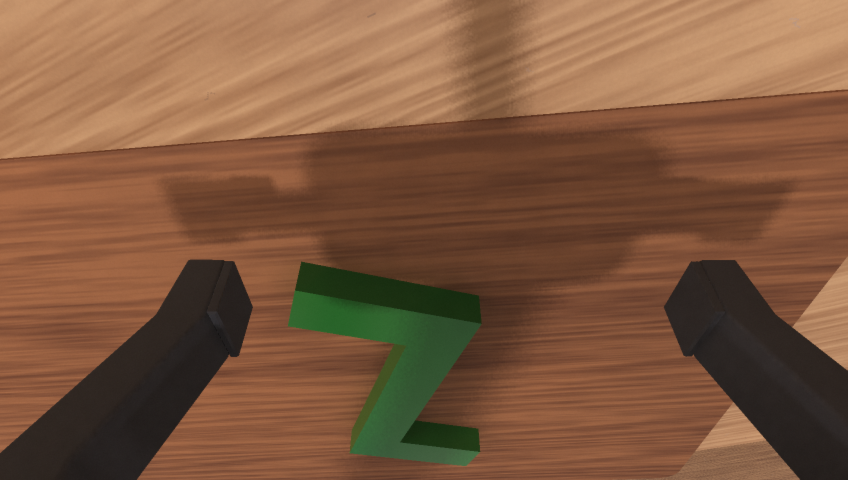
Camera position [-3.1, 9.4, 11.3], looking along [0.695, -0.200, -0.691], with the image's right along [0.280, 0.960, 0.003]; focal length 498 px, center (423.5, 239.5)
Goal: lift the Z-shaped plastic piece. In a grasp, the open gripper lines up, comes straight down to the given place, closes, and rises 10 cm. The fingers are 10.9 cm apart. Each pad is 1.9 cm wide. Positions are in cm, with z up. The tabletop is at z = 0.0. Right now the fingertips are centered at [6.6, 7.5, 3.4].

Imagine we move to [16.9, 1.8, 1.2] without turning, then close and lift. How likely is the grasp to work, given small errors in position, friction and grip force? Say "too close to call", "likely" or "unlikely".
too close to call

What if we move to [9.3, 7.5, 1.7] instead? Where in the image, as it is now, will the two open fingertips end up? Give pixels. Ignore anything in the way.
[302, 291] and [650, 292]

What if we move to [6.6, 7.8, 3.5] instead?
[252, 285] and [687, 285]

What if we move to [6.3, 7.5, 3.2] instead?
[238, 268] and [674, 269]

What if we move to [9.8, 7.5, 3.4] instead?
[300, 348] and [668, 347]

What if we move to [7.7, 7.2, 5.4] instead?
[235, 376] and [684, 376]

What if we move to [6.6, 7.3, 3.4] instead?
[235, 286] and [665, 286]
